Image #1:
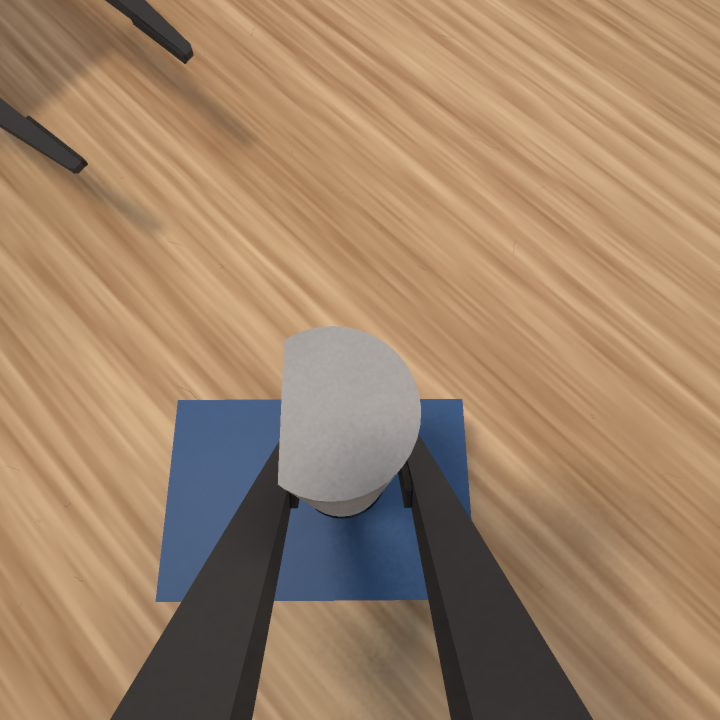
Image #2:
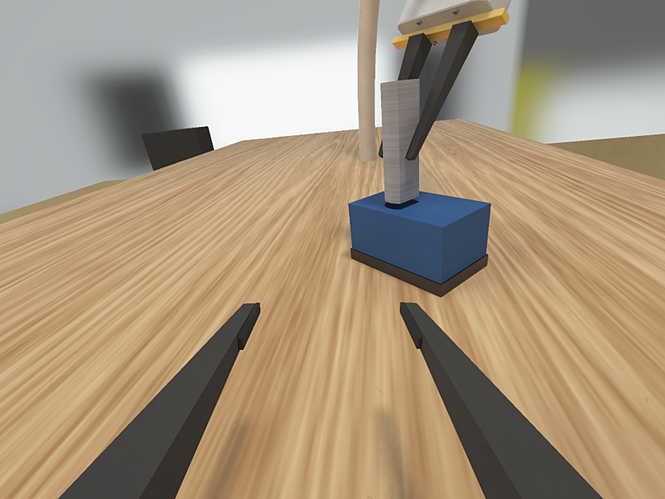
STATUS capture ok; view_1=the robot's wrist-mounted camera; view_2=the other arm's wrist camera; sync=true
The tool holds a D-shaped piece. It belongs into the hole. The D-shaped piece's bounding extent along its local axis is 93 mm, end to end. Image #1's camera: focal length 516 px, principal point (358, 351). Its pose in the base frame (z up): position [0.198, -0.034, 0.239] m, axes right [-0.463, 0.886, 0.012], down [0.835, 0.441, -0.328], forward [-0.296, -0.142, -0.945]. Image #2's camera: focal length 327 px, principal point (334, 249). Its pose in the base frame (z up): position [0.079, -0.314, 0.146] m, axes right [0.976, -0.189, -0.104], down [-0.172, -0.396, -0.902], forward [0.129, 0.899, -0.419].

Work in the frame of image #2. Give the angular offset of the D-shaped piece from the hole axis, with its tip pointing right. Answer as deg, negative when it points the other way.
0.0
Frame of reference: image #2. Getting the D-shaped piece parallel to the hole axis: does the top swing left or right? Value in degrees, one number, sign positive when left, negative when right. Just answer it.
0.0
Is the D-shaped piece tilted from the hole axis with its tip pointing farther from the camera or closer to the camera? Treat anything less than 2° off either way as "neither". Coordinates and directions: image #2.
neither
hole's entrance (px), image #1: (342, 471)
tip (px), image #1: (341, 469)
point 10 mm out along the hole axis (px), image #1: (341, 468)
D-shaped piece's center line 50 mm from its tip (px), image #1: (338, 447)
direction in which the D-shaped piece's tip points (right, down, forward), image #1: [-0.01, 0.33, 0.94]
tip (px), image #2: (402, 198)
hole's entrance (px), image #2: (402, 204)
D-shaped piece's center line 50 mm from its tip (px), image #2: (401, 139)
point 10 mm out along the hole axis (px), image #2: (401, 193)
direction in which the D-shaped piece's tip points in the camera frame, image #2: [0.10, 0.90, 0.42]
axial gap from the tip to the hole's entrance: 5 mm
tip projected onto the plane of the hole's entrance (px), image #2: (402, 204)
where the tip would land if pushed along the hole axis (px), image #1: (341, 471)
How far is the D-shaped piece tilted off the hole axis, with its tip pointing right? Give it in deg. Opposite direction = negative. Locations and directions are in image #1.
0.0
